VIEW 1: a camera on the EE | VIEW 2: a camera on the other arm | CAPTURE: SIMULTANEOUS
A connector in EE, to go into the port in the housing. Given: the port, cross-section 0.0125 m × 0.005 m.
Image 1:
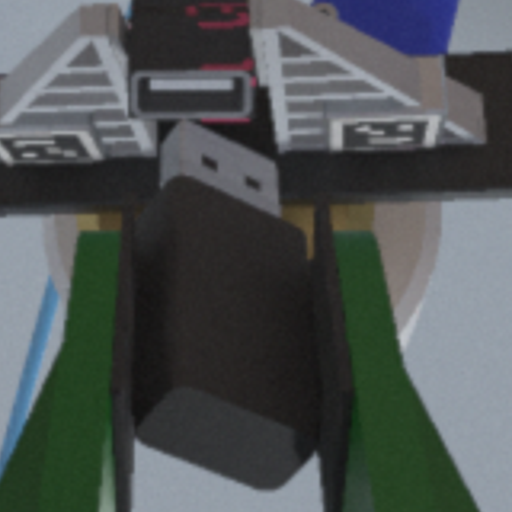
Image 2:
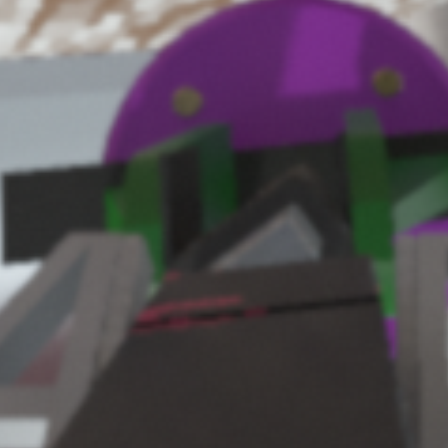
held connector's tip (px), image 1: [219, 153]
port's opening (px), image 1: [191, 94]
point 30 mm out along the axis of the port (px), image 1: [194, 260]
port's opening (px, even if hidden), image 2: [272, 317]
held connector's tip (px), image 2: [243, 282]
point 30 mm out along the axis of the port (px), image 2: [287, 239]
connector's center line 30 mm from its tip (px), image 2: [268, 240]
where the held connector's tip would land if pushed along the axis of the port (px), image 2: [231, 321]
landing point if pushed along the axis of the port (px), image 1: [215, 94]
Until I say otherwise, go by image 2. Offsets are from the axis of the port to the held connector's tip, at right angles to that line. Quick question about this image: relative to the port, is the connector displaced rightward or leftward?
It's displaced leftward.
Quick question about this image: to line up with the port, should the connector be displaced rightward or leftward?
It should be displaced rightward.
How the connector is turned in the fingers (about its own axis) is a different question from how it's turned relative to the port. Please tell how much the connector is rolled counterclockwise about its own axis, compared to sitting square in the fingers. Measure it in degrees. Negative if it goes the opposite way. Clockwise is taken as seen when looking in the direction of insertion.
-31.1
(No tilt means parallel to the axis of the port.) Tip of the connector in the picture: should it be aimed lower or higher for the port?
lower
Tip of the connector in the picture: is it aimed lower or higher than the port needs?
higher
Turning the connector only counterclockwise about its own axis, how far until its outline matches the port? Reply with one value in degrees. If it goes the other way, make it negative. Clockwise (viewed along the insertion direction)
+31.1
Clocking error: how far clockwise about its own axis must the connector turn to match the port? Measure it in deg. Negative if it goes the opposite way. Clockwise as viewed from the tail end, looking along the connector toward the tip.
-31.1
